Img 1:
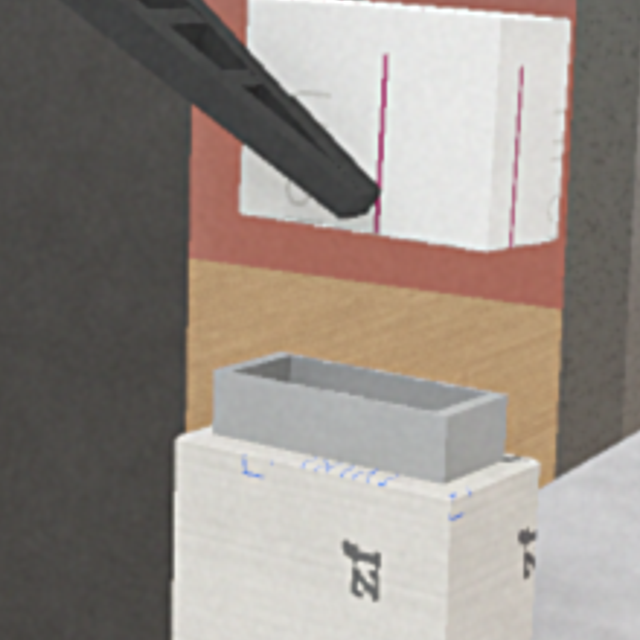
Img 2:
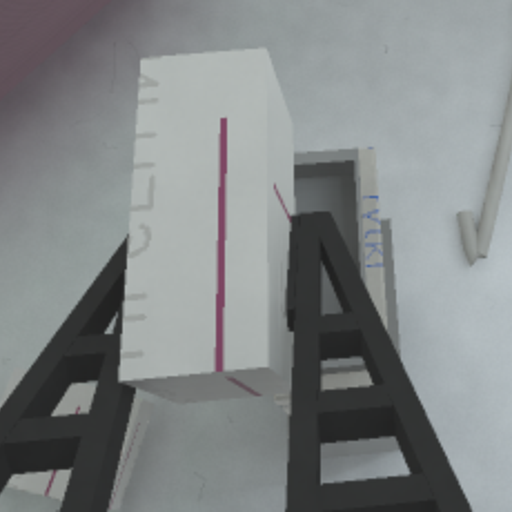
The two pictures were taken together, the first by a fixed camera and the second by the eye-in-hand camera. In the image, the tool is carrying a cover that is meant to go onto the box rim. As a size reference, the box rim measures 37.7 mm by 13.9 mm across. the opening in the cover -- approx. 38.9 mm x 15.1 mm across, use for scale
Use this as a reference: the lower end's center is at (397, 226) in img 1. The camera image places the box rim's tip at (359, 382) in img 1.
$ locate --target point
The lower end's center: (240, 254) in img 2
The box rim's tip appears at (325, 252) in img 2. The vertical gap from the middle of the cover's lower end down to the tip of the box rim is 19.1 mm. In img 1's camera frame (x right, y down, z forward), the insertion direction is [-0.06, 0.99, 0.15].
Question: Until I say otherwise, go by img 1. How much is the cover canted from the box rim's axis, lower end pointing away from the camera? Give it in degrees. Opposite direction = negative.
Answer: -2
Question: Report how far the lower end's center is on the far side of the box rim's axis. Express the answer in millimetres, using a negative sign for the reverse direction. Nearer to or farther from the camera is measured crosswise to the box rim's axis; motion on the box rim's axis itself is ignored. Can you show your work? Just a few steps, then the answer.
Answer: Img 1: lower end at (397, 226), box rim at (359, 382)
Img 2: lower end at (240, 254), box rim at (325, 252)
Let g be the gap along the axis, d the offset away from img 1's camera, and s the offset to the right in img 1
s ≈ 4.4 mm
In img 1 it looks 21.4 mm out along the axis: 0.97 g + 0.24 d = 21.4
In img 2 it looks -12.7 mm across the axis (right is positive): -0.9 d - 0.43 s = -12.7
Solving: g = 19.1 mm, d = 12.0 mm
Answer: 12.0
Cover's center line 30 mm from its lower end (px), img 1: (409, 9)
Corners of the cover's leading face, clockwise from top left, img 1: (239, 213), (318, 204), (556, 240), (486, 251)
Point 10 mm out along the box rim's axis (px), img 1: (361, 308)
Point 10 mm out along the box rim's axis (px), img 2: (321, 238)
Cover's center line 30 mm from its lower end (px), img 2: (199, 199)
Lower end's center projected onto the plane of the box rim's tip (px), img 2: (255, 279)
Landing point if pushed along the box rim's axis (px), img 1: (392, 361)
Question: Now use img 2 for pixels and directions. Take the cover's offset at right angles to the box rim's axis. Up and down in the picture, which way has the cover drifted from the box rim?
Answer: Down
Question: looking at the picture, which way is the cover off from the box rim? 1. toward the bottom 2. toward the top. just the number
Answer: 1
